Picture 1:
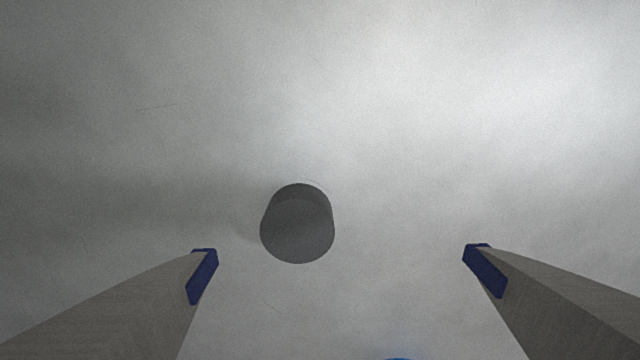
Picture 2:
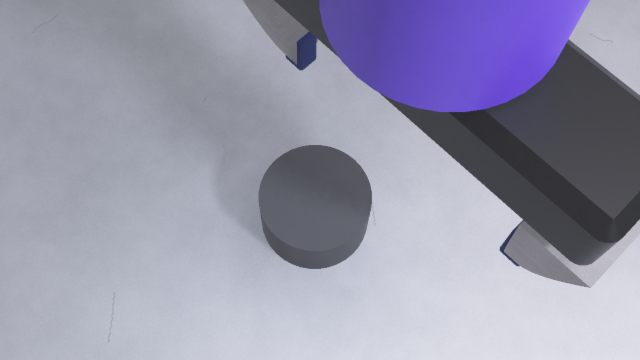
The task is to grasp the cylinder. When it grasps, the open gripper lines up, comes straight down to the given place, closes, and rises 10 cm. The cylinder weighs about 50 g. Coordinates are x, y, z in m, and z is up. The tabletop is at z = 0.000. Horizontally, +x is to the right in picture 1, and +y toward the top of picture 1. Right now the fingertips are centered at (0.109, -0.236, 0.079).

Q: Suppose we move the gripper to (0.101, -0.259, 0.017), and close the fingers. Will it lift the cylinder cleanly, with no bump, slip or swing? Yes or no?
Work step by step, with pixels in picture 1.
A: Open fingertips: (246, 225) and (391, 223)
Their height above the table: 0.017 m
Way in: clear.
The fingers overlap it by 0.011 m from their tips.
Width at the pads: 0.049 m
Once gripped, the pads press on it head-on.
Weight: about 50 g
Center of mass: (298, 222), 0.000 m horizontally from the middle of where it's gripped
The pads can hold that.
Answer: Yes

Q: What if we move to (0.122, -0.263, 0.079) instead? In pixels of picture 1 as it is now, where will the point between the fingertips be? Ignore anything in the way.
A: (367, 301)

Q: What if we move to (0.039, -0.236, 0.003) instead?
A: (235, 186)
